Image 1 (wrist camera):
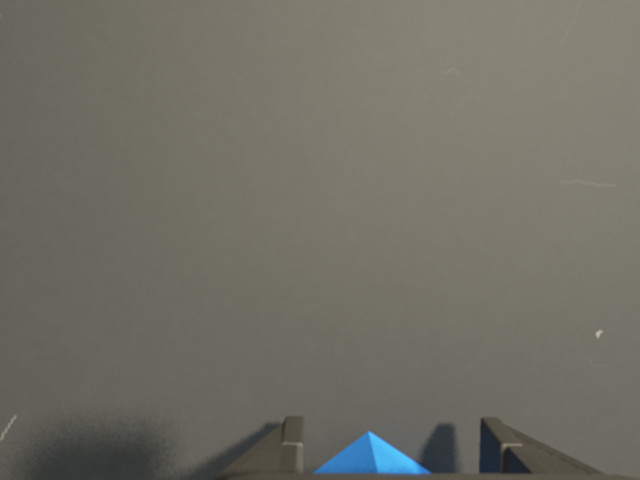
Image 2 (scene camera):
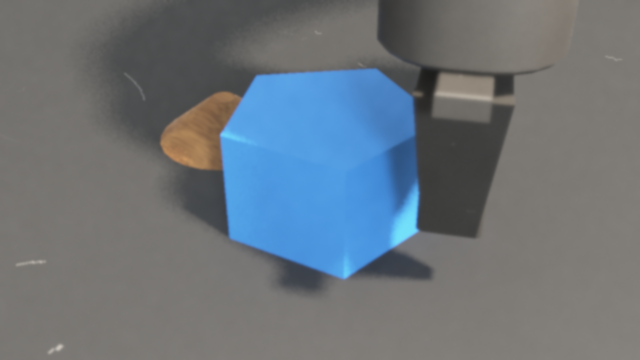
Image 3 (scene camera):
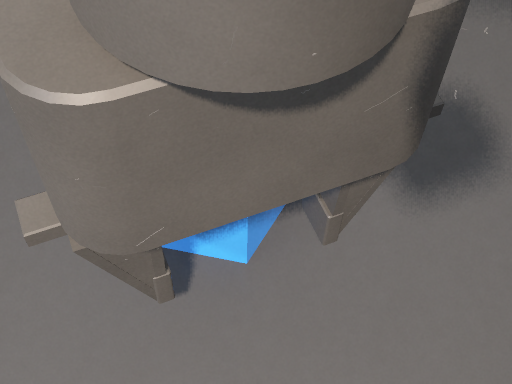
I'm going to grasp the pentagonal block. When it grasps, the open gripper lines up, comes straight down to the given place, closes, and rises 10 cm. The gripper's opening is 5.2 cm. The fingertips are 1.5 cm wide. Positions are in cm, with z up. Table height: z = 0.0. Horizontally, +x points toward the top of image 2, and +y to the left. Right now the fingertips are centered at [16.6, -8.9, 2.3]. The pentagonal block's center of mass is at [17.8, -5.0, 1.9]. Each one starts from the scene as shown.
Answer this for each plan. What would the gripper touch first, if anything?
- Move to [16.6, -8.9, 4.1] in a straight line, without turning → Nothing
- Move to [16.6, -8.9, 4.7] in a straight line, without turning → Nothing
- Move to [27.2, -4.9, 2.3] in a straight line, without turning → The pentagonal block
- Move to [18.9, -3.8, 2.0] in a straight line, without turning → The pentagonal block
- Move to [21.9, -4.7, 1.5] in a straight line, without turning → The pentagonal block
